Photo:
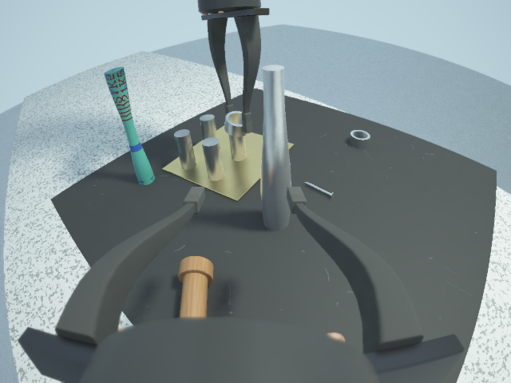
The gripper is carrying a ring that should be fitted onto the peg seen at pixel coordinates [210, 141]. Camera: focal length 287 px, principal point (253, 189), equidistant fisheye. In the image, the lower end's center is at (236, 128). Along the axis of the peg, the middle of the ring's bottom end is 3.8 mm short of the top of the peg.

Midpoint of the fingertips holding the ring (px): (238, 126)
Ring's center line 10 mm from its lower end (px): (237, 121)
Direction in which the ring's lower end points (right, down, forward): [-0.16, 0.62, 0.77]
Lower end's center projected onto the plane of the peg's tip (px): (237, 132)
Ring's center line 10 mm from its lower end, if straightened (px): (235, 120)

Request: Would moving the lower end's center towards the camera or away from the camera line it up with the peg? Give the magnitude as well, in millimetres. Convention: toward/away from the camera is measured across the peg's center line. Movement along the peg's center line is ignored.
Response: Towards, 12.8 mm

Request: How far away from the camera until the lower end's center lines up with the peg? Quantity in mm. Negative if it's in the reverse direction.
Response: -12.8

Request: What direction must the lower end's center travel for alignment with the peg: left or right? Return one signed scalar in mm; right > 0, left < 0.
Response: -28.5

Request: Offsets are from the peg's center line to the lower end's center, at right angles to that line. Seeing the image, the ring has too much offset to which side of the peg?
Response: The right

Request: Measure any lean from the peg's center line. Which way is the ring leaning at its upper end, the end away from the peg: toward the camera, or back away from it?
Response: Toward the camera

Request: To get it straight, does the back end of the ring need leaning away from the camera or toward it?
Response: Away from the camera

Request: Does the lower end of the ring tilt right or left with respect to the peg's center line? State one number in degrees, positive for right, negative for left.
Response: -10.7

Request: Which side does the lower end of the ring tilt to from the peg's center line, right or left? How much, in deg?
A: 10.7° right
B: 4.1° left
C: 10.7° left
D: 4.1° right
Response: C
